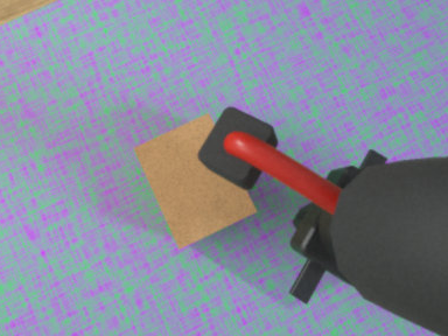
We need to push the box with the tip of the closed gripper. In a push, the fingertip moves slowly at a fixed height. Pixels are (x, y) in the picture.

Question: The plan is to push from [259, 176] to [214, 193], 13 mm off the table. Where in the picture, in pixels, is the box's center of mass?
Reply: [193, 181]

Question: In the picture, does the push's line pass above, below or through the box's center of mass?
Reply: Below it

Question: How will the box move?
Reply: It slides, and turns clockwise by about 30° (seen from above).
